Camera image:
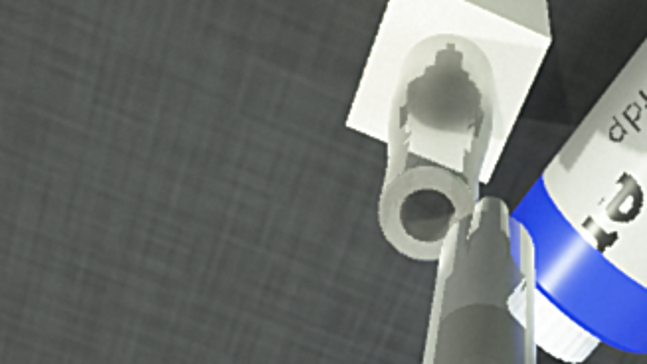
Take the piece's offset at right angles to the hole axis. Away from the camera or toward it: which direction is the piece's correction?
Away from the camera.
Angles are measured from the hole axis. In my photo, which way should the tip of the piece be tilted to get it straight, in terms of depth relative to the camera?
Toward the camera
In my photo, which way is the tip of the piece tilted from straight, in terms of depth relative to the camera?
Away from the camera
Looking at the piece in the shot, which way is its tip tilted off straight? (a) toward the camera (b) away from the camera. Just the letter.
b
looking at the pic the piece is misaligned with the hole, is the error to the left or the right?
to the right
